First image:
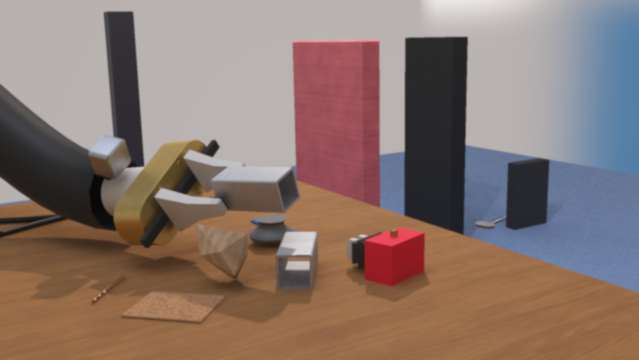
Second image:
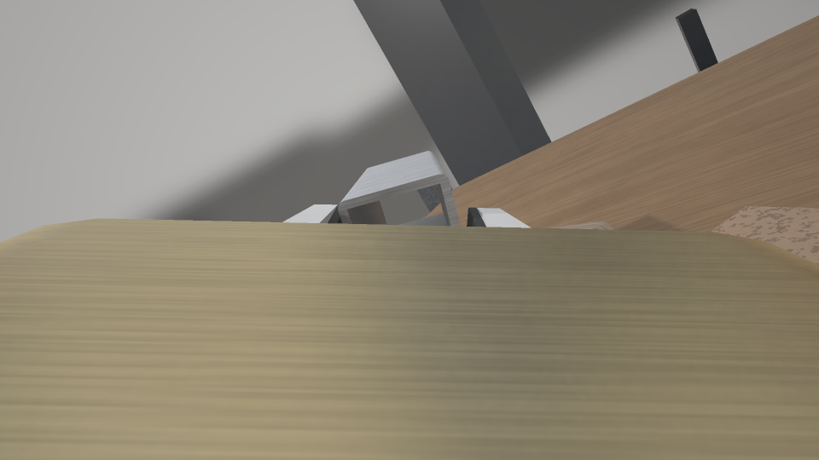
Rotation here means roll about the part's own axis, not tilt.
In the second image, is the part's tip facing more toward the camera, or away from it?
away

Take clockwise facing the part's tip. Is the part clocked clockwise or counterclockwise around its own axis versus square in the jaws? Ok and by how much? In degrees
clockwise, 17°
